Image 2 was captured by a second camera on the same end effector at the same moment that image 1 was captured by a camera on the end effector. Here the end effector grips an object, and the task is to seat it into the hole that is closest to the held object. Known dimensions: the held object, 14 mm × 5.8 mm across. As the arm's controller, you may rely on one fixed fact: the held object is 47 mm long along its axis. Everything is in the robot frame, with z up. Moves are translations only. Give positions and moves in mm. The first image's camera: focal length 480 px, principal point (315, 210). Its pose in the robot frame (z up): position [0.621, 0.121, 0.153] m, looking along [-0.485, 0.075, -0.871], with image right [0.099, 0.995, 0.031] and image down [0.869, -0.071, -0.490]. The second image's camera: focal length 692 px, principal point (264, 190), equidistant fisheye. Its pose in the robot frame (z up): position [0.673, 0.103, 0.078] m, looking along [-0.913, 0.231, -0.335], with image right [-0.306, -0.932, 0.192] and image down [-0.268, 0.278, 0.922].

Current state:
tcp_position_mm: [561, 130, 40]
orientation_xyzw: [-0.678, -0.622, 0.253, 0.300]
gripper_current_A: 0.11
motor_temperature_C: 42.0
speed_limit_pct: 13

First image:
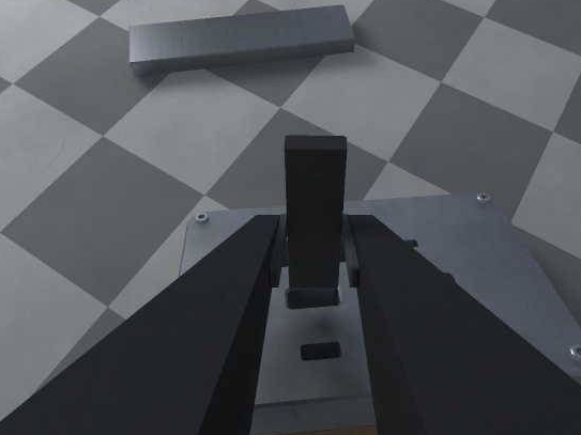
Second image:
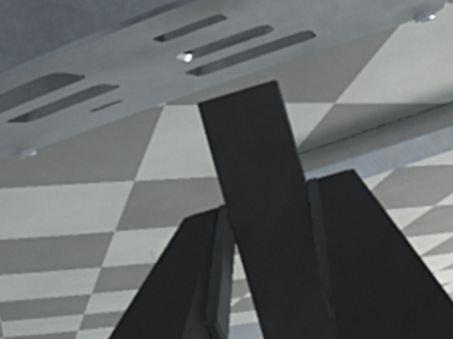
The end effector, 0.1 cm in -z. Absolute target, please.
[561, 130, 39]
